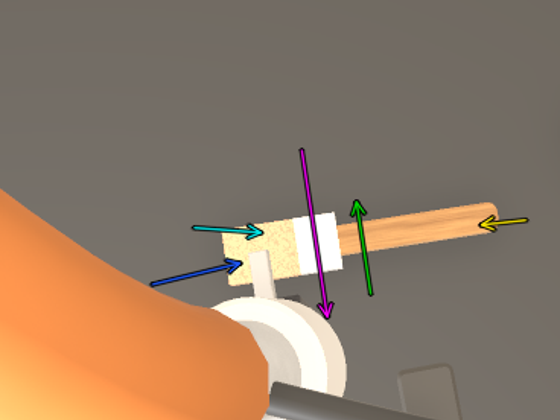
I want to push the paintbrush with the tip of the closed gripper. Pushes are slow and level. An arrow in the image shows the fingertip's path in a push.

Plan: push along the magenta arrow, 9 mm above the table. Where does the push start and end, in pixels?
From (301, 149) to (327, 316)

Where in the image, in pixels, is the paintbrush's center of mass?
(342, 240)

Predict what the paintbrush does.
It slides, and turns counterclockwise by about 40° (seen from above).
